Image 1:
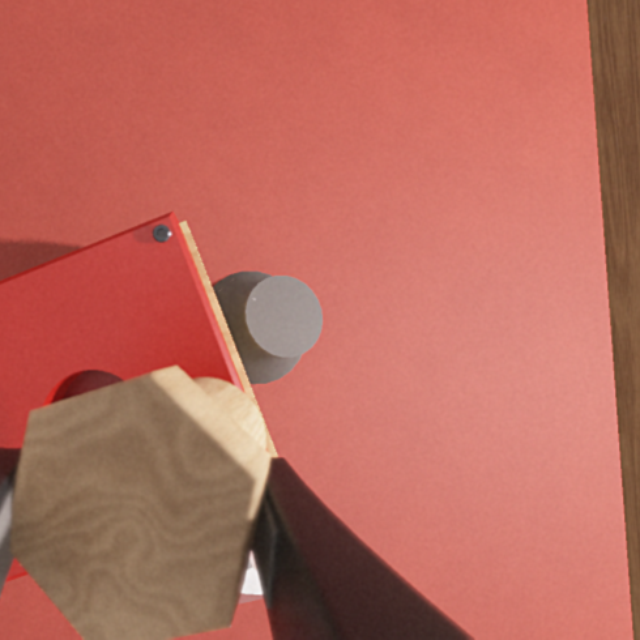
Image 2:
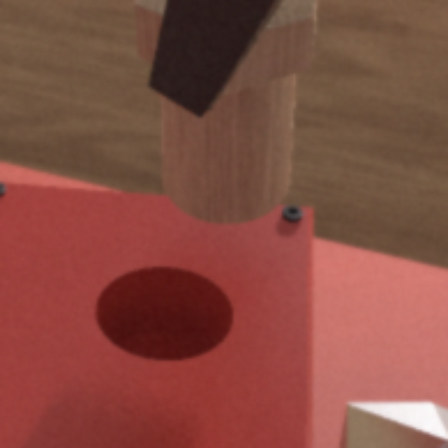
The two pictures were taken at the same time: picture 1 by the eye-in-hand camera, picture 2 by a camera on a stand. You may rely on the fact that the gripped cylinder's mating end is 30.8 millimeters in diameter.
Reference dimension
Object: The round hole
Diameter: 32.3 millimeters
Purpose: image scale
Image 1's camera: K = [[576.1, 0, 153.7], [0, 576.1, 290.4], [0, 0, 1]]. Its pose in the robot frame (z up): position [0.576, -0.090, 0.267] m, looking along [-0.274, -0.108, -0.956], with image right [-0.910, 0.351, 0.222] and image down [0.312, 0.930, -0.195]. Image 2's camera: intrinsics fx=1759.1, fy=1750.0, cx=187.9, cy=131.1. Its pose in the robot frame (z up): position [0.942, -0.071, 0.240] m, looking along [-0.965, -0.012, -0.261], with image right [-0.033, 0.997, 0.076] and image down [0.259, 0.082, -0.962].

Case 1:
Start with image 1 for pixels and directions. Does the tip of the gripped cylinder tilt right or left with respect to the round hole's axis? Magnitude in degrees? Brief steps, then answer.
Tip at [206, 437]
50 mm back along its center line: [149, 488]
If it were straight, that would be at [194, 490]
The difference has a component of 44.8 px left
At about 5.69 px/mm, that's 44.8 / 5.69 = 7.9 mm
Its back end leans asin(7.9 / 50) = 9° that way, so its tip points right
Answer: right, 9 deg
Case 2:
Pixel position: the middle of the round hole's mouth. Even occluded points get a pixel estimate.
[92, 424]
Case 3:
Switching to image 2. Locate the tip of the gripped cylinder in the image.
[226, 177]
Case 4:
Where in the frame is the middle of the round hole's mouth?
[164, 312]
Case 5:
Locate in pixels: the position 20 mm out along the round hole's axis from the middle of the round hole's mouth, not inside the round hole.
[168, 247]
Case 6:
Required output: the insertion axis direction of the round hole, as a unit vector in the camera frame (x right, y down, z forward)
[-0.06, 0.80, 0.60]
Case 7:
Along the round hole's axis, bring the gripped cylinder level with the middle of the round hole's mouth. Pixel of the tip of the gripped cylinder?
[221, 229]
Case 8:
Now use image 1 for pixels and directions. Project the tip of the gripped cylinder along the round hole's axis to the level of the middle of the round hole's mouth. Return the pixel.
[208, 426]
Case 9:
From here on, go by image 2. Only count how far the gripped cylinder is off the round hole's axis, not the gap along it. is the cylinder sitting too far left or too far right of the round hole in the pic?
too far right
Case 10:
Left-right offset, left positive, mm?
-12.0 mm
